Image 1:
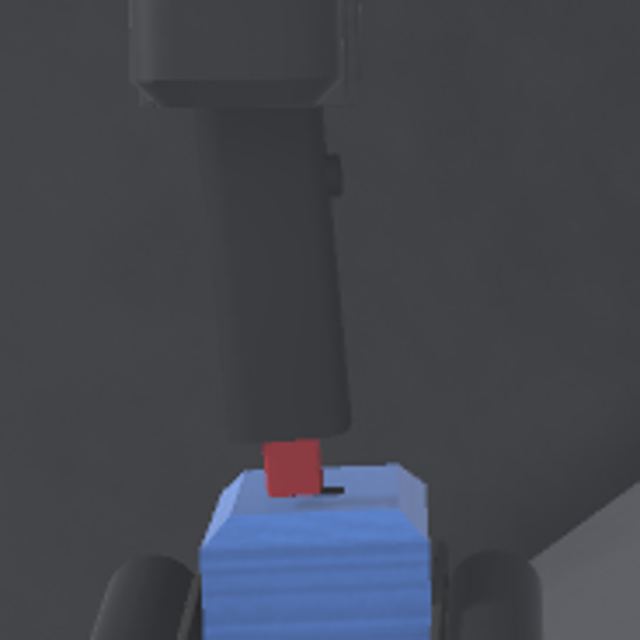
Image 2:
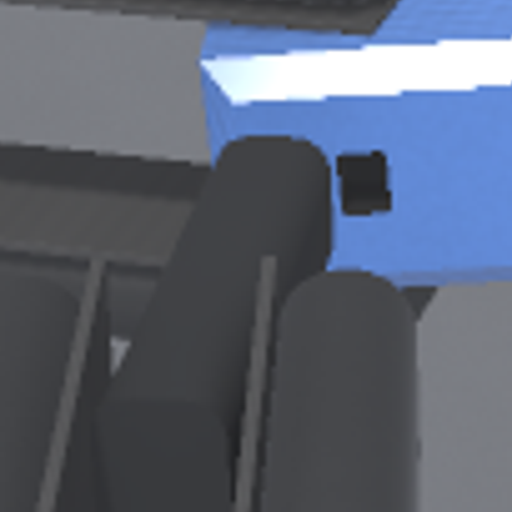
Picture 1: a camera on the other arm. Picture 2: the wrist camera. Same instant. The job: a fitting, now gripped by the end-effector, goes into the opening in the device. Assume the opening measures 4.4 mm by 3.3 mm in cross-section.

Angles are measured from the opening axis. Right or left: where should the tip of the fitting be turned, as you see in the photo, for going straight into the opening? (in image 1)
left
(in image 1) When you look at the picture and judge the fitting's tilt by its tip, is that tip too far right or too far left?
The tip is too far right.
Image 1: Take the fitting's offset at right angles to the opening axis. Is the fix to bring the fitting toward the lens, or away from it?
Away from the lens, 4.7 mm.
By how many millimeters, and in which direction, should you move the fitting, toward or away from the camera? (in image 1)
4.7 mm away from the camera
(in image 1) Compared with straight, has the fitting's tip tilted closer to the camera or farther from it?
Farther from the camera.
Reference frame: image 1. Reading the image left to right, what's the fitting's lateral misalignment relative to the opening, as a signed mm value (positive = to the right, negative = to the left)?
-1.6 mm
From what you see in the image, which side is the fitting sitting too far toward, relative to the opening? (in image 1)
The left
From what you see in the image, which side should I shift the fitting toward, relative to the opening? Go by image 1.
The right
